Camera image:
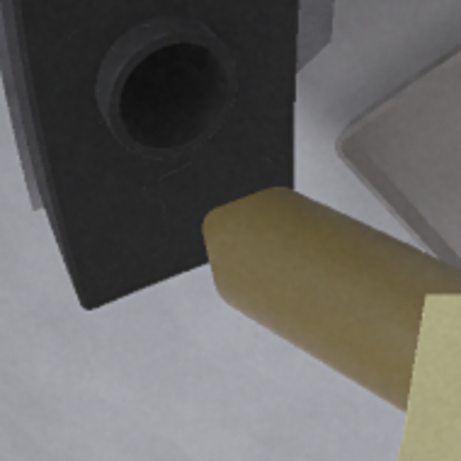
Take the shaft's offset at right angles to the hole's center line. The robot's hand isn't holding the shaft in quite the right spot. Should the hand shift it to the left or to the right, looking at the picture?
It should shift it to the right.
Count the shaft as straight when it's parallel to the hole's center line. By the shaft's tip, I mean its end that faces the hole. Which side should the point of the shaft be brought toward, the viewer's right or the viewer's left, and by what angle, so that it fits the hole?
The viewer's right, 18°
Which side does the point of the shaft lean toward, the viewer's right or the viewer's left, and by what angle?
The viewer's left, 18°
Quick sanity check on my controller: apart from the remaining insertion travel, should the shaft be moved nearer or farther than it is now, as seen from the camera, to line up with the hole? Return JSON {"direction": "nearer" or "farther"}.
{"direction": "nearer"}
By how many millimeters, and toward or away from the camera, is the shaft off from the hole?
9 mm away from the camera.
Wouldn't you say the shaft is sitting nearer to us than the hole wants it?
No
